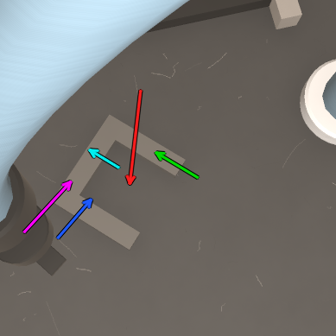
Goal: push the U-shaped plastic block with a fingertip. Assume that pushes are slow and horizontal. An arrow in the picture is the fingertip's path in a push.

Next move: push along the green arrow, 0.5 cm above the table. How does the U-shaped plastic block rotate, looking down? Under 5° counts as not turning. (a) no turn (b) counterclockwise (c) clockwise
b
